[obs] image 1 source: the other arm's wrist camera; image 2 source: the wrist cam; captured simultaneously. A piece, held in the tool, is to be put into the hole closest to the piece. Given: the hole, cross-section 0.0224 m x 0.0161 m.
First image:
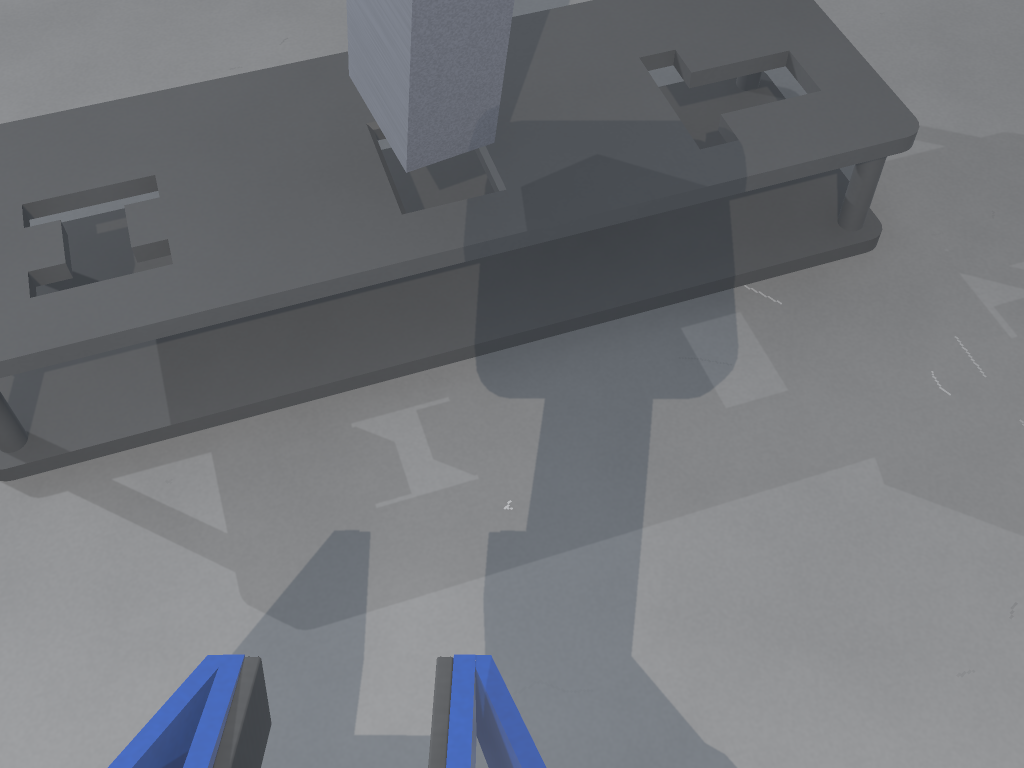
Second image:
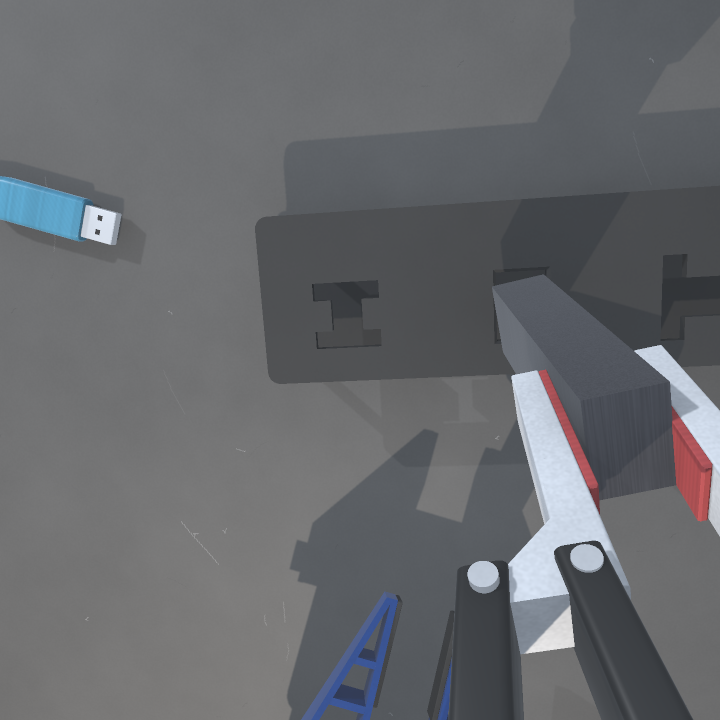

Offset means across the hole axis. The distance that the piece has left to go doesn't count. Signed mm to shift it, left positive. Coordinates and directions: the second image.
-2 mm
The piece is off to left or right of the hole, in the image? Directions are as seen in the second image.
Left
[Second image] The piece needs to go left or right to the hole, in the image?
Right
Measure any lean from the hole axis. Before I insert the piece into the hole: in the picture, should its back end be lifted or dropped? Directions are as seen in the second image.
Lifted
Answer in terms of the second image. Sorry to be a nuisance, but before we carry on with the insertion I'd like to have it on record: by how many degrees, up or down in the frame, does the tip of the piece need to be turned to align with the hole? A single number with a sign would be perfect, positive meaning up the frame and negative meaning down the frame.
-11°
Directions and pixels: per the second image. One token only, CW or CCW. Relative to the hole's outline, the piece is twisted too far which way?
CCW
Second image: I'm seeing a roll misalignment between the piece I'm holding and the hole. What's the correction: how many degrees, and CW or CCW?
10° CW
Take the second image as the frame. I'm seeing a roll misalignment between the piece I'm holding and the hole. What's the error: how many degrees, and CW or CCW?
10° CCW
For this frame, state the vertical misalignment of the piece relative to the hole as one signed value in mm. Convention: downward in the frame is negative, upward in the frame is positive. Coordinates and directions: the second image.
-1 mm
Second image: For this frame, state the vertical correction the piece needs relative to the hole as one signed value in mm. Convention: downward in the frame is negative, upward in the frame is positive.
+1 mm
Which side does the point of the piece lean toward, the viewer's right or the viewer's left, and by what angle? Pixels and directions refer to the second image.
The viewer's left, 4°
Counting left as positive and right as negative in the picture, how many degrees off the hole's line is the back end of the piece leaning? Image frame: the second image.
-4°
